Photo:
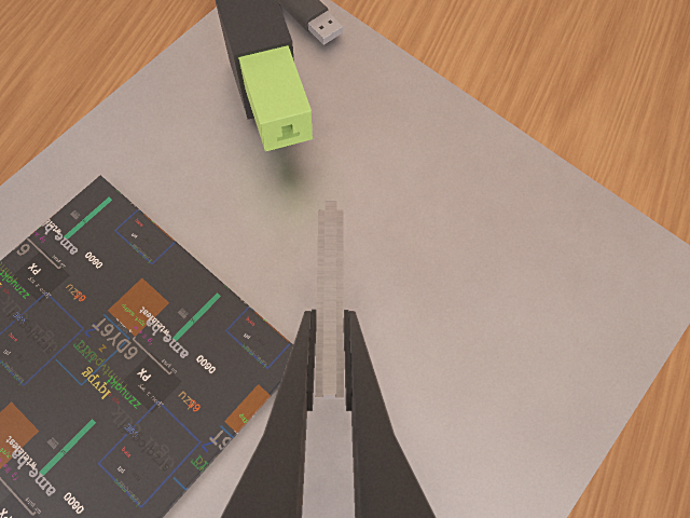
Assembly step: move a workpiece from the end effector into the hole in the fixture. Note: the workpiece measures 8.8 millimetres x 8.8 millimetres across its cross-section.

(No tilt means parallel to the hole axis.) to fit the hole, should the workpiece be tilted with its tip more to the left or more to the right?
left
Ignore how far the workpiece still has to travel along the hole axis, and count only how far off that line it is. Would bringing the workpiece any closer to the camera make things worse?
Yes
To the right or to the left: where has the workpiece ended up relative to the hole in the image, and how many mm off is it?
To the right, 6.1 mm
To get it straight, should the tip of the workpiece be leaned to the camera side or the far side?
Lean it 5° to the camera side.
